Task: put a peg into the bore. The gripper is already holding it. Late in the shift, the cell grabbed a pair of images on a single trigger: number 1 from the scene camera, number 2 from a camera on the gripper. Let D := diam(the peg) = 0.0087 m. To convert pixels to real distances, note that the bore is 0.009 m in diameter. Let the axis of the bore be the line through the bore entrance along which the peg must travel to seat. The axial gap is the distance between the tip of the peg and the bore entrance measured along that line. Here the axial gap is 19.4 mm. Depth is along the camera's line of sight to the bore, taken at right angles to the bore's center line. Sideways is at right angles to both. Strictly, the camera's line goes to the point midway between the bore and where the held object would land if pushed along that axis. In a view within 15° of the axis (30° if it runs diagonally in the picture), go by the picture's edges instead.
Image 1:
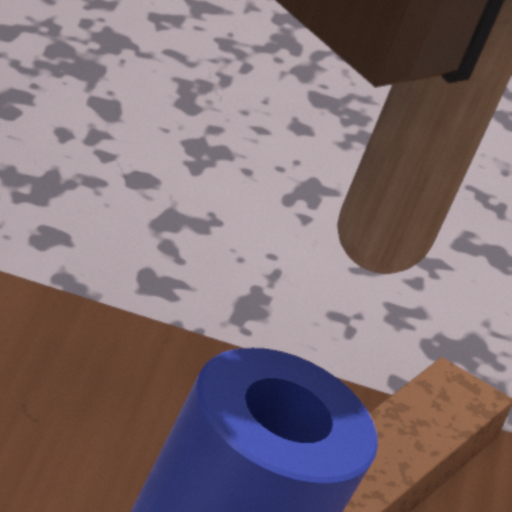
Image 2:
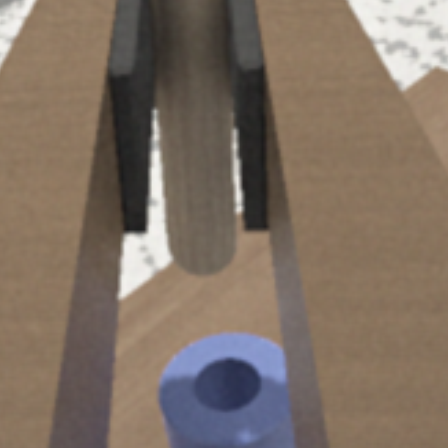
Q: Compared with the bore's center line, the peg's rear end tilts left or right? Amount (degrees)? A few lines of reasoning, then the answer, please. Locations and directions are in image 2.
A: Tip at [203, 267]
30 mm back along its center line: [190, 52]
If it were straight, that would be at [160, 55]
The difference has a component of 30.5 px right
At about 9.02 px/mm, that's 30.5 / 9.02 = 3.4 mm
Its rear end leans asin(3.4 / 30) = 7° that way, so its tip points left
Answer: right, 7°
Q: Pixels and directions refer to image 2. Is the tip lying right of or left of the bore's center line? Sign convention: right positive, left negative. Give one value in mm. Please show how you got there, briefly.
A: Tip at [203, 267], bore at [227, 383]
Gap along the axis ≈ 19.4 mm
Pushed straight in, it lands at [227, 383]
Its miss has a component of 0.0 px right
Scale that way ≈ 7.64 px/mm
Offset = 0.0 / 7.64 = 0.0 mm
Answer: 0.0
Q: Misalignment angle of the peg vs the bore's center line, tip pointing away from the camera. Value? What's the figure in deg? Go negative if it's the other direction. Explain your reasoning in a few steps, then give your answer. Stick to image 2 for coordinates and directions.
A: If it were straight, the peg would be seen about 50° from end-on
It's seen about 50° from end-on
Its rear end leans 50 - 50 = 0°
Answer: 0
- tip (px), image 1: [371, 260]
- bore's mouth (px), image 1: [289, 410]
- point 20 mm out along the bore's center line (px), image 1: [373, 255]
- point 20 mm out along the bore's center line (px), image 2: [202, 263]
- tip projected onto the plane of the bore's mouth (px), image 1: [289, 410]
